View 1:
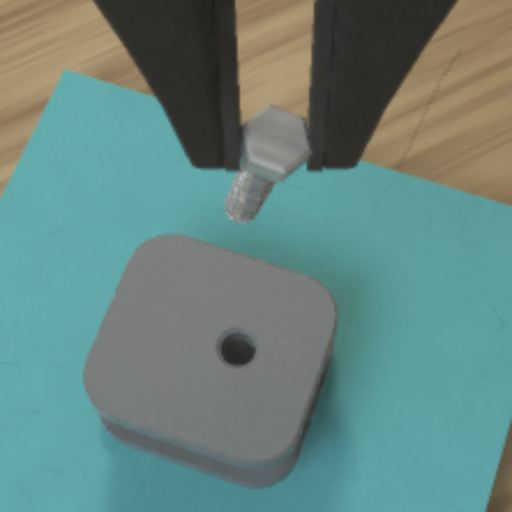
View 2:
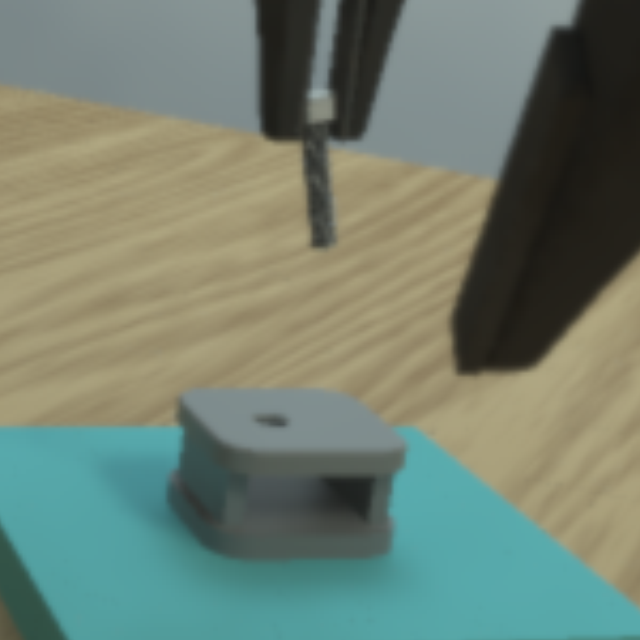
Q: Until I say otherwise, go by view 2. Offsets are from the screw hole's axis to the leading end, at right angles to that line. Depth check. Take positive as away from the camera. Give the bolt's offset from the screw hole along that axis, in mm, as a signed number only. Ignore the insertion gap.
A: -5.9

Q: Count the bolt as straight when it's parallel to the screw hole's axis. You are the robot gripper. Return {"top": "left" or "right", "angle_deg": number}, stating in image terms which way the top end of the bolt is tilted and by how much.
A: {"top": "left", "angle_deg": 13}

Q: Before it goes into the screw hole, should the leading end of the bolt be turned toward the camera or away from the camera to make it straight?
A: toward

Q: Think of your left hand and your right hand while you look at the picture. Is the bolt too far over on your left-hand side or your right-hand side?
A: It's too far over on the right-hand side.
